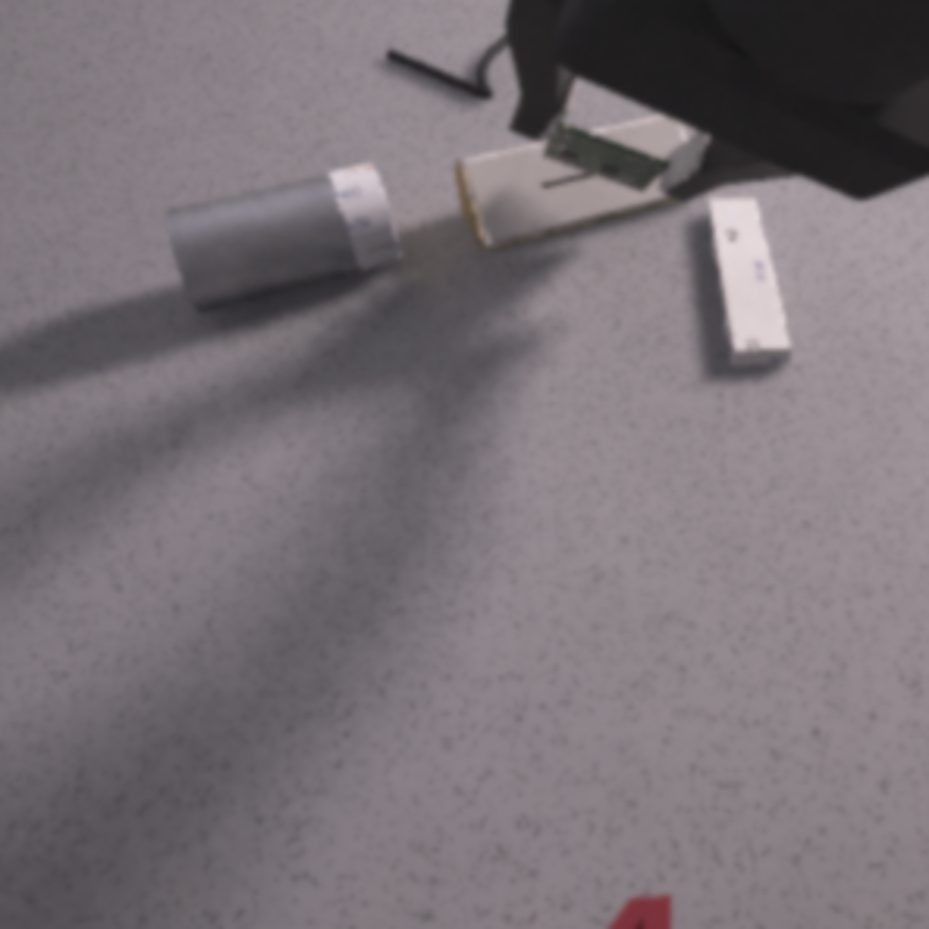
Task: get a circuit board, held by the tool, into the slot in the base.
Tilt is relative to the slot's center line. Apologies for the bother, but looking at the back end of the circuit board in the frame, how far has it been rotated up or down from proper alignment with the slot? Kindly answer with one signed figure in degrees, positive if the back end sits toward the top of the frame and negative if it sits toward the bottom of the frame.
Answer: -4°
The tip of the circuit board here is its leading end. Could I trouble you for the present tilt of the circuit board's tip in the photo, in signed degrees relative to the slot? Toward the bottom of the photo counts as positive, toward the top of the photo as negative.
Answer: -4°
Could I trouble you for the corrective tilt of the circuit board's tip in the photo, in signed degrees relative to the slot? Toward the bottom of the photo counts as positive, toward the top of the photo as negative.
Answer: +4°
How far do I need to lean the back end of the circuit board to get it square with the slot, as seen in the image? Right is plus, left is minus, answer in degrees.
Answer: 7°
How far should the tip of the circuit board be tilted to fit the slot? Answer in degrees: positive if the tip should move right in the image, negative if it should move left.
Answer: -7°
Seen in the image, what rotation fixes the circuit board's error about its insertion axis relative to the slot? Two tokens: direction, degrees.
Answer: anticlockwise 35
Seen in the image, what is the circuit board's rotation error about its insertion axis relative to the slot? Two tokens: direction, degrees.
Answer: clockwise 35
